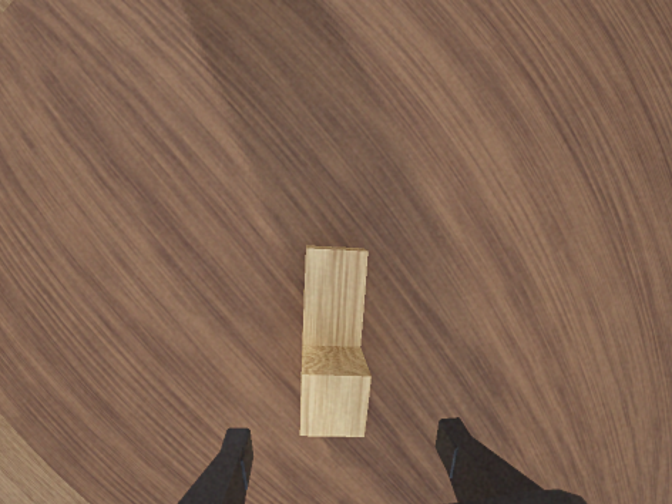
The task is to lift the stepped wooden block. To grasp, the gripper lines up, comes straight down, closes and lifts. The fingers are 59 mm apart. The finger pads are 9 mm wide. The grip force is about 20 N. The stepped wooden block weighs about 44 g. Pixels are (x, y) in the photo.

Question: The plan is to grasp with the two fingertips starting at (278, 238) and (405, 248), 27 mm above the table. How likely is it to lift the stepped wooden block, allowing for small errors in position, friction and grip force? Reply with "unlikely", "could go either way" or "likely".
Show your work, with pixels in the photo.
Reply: Way in: clear.
Between the pads: nothing. They close 51 mm to the side of it.
Answer: unlikely
